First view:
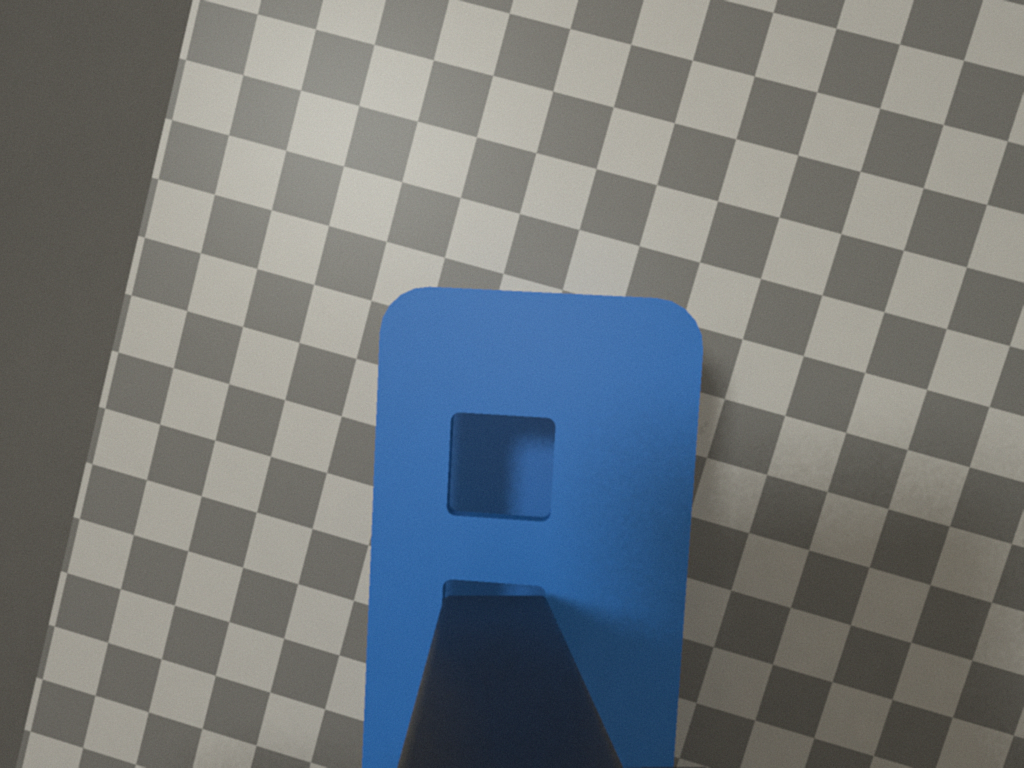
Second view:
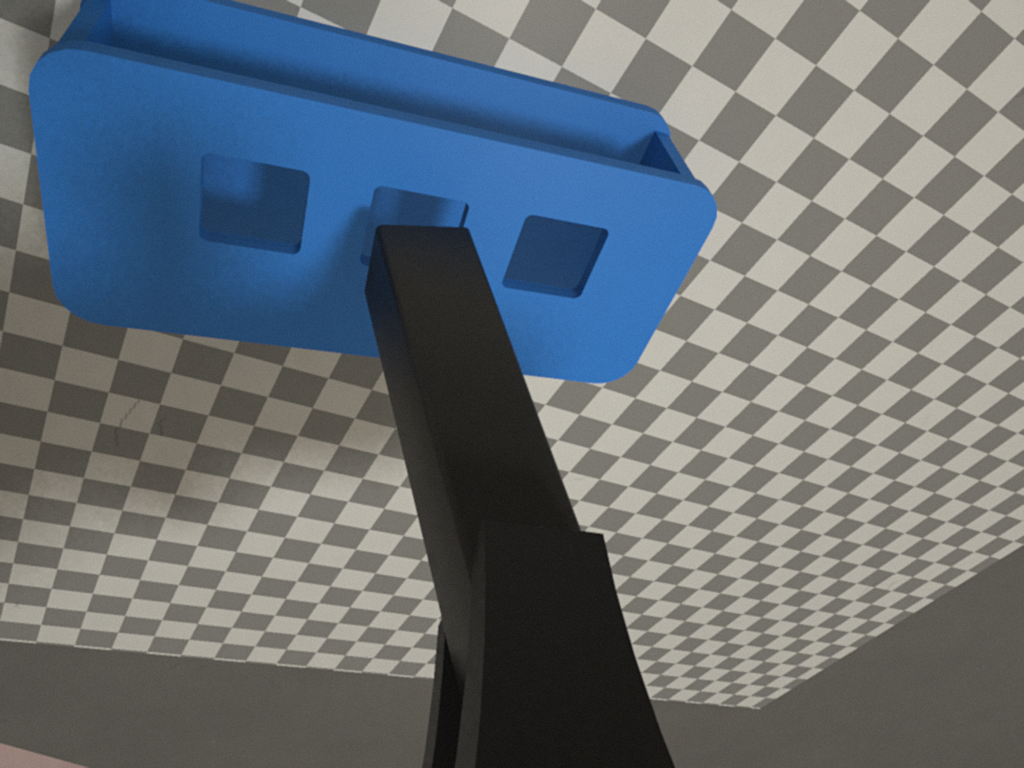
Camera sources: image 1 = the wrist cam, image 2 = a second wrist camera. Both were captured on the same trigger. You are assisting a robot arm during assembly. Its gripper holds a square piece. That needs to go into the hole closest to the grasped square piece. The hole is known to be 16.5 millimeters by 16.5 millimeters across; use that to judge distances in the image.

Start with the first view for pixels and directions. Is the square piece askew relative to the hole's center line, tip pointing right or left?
left
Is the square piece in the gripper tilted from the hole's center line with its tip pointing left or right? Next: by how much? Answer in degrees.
left, 4 degrees
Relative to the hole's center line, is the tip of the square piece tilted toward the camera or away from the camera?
away
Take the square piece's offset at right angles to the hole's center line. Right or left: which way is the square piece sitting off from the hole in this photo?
right
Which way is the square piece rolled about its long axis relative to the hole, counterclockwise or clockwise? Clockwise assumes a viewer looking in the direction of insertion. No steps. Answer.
counterclockwise
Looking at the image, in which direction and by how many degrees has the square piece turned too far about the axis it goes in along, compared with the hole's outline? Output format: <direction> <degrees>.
counterclockwise 3
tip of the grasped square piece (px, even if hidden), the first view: (494, 647)
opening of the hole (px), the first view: (491, 632)
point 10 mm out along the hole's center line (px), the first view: (485, 660)
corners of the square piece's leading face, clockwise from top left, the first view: (450, 601), (539, 601), (539, 694), (449, 694)
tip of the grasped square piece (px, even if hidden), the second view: (414, 257)
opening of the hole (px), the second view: (413, 234)
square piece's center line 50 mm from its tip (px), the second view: (491, 512)
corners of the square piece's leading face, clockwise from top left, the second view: (381, 225), (461, 227), (444, 286), (369, 286)
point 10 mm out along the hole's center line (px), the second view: (417, 268)
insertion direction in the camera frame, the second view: [-0.15, -0.70, 0.70]
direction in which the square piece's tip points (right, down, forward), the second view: [-0.28, -0.78, 0.57]
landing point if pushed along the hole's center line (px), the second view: (412, 239)
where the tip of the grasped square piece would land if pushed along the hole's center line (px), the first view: (498, 633)
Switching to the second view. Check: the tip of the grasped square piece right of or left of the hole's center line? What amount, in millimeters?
left, 0.2 mm
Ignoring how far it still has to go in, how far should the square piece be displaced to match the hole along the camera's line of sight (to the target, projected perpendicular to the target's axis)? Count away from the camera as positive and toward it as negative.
-0.9 mm
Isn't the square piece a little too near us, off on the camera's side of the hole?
No
